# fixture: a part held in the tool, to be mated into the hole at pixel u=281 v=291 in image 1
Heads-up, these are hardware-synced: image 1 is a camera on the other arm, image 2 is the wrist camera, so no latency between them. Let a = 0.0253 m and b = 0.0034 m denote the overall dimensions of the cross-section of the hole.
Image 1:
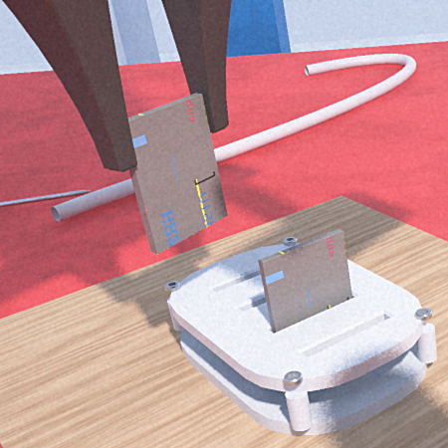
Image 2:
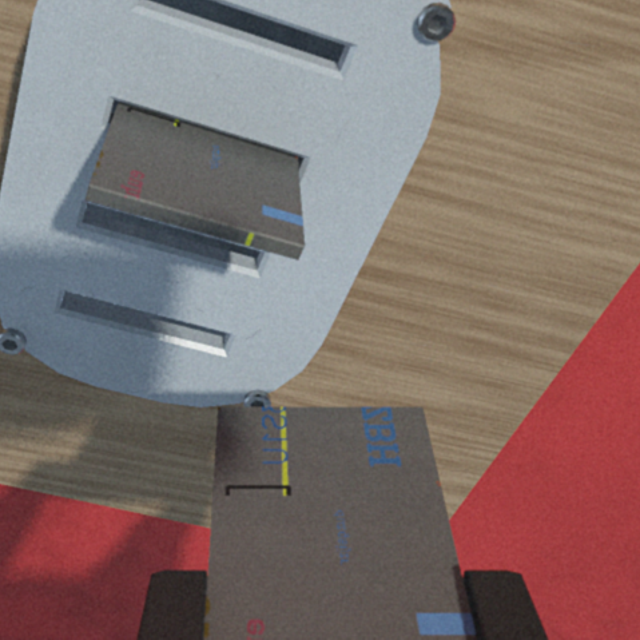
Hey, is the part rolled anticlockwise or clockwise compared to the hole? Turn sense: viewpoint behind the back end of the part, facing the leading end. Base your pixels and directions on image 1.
Anticlockwise
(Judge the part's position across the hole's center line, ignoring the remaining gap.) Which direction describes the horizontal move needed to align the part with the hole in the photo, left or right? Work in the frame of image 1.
Right
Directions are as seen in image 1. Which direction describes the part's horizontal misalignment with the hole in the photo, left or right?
Left
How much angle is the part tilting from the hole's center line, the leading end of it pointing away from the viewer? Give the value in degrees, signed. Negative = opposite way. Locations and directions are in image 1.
0
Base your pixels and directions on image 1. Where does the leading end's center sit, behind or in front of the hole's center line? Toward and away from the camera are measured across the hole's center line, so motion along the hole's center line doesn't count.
In front
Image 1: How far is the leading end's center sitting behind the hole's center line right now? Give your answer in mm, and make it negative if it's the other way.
-6.6
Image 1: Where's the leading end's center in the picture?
(191, 233)
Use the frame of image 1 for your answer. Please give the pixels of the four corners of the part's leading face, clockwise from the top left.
(151, 253), (222, 215), (228, 216), (157, 254)
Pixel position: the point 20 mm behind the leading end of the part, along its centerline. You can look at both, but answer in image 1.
(172, 157)
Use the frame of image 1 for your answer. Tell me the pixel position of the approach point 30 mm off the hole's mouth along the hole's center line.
(262, 189)
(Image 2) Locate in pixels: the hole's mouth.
(174, 240)
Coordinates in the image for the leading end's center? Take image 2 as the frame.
(319, 411)
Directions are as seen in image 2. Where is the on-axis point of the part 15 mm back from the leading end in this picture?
(328, 519)
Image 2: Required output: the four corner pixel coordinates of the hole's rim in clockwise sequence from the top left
(86, 205), (264, 255), (257, 273), (81, 225)
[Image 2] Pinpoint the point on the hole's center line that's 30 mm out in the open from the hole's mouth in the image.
(148, 397)
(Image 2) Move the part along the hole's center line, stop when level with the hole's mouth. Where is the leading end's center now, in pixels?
(309, 288)
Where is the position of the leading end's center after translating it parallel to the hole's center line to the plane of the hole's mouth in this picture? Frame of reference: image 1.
(211, 317)
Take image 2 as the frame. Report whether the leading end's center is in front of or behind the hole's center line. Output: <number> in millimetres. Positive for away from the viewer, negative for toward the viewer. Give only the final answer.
7.5
